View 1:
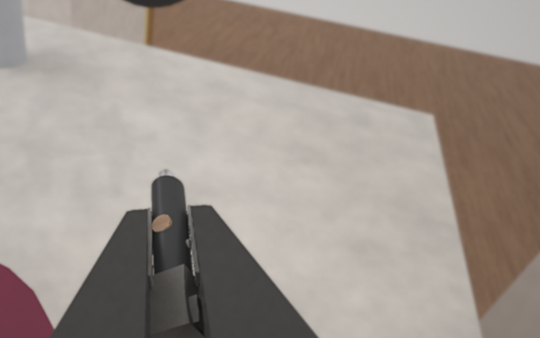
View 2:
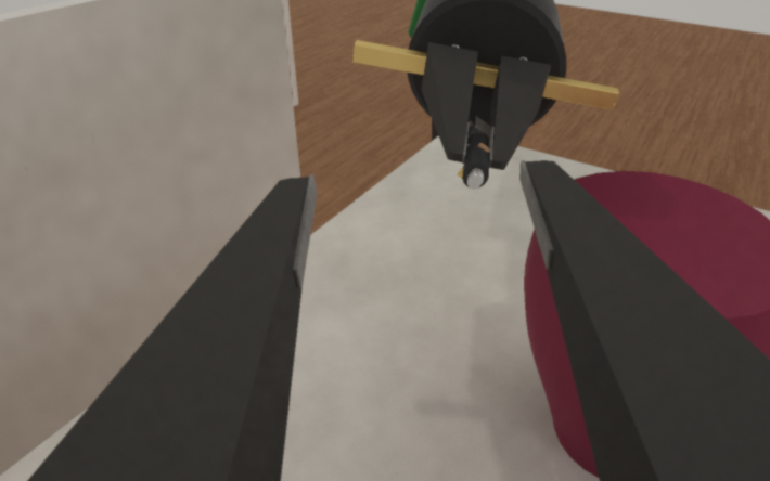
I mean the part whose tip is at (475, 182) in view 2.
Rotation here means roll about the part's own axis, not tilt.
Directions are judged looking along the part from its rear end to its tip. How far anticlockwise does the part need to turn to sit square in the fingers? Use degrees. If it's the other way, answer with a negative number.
-25
